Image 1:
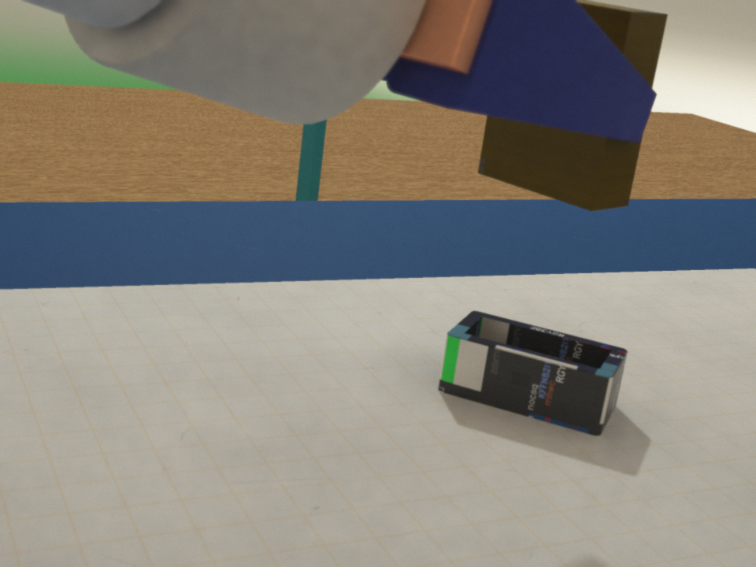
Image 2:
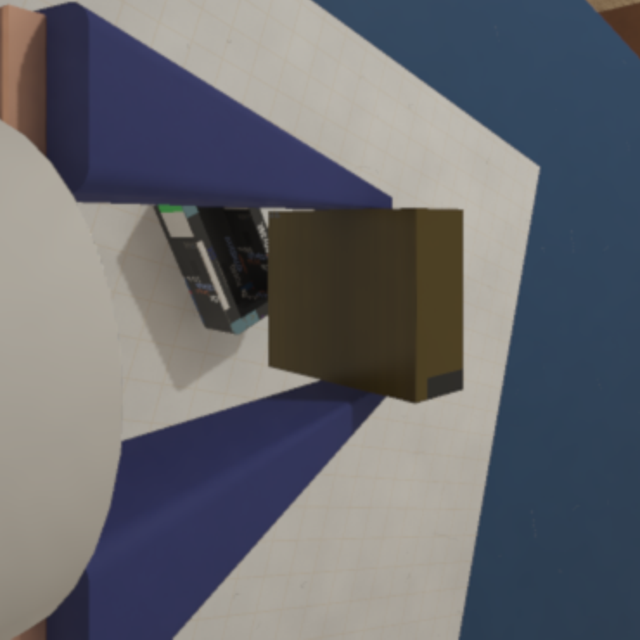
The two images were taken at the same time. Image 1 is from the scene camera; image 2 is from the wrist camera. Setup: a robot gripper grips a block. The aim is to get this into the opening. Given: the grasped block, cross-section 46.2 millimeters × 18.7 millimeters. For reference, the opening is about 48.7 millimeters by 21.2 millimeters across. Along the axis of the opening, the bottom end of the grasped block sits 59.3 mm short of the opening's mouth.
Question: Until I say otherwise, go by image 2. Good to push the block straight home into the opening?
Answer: Not yet. Turn the block 24.5° counterclockwise, as seen from its rear end. Move the block 11 mm up in the image and 20 mm away from the camera. Then guide it straight in.
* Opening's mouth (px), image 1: (538, 341)
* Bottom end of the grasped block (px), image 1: (550, 189)
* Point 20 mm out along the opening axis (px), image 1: (548, 288)
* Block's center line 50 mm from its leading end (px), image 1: (580, 30)
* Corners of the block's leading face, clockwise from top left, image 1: (477, 173), (514, 170), (627, 206), (592, 211)
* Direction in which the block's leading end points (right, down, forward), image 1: [-0.13, 0.94, 0.32]
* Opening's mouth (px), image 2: (240, 251)
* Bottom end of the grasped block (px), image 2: (292, 286)
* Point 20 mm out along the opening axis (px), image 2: (271, 252)
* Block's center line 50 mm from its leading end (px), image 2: (415, 299)
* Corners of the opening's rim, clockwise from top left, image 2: (195, 205), (239, 183), (281, 292), (241, 319)
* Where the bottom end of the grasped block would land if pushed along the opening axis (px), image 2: (193, 276)
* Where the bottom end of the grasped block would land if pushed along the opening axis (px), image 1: (519, 360)
